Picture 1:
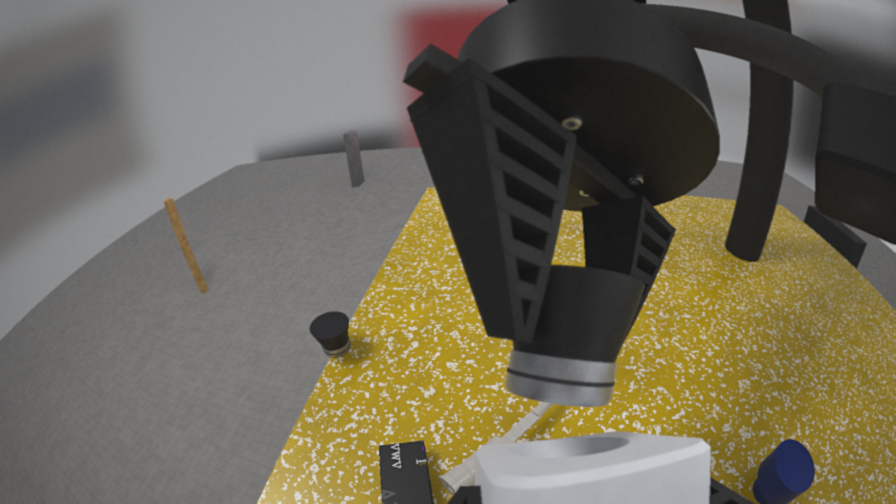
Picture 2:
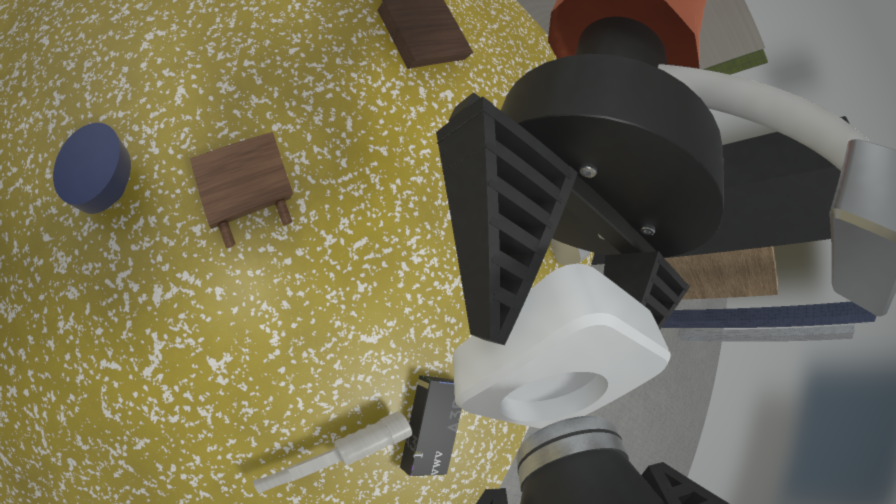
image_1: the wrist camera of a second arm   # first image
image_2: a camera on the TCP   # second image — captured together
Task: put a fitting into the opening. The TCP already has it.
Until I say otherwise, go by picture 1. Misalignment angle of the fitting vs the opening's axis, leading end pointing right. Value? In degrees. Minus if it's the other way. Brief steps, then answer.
Leading end at (557, 396)
20 mm back along its center line: (569, 316)
If it were straight, that would be at (552, 317)
The difference has a component of 17.6 px right
At about 3.92 px/mm, that's 17.6 / 3.92 = 4.5 mm
Its back end leans asin(4.5 / 20) = 13° that way, so its leading end points left
=> -13

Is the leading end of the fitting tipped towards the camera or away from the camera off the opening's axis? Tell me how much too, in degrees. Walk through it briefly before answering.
If it were straight, the fitting would be seen about 90° from end-on
It's seen about 82° from end-on
Its back end leans 90 - 82 = 8° towards the camera, so its leading end points away from the camera
=> away, 8 degrees

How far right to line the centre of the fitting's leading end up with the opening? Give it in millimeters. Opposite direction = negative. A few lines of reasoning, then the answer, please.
Leading end at (557, 396), opening at (568, 446)
Gap along the axis ≈ 13.0 mm
Pushed straight in, it lands at (558, 447)
Its miss has a component of 10.1 px left
Scale that way ≈ 4.1 px/mm
Offset = 10.1 / 4.1 = 2.5 mm
=> +2.5
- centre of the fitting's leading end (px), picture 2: (567, 446)
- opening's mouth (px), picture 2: (554, 399)
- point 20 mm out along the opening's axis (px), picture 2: (568, 470)
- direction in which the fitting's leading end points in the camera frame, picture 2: [0.00, -0.43, 0.90]
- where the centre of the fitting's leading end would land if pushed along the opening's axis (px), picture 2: (558, 402)

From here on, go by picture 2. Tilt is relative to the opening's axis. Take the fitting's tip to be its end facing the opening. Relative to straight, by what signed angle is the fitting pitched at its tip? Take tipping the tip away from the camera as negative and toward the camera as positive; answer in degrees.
-15°

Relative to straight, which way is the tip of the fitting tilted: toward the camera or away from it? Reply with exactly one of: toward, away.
away

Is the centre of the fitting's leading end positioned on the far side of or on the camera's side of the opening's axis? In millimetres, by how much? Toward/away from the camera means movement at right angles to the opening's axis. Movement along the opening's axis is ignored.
far side, 2.3 mm
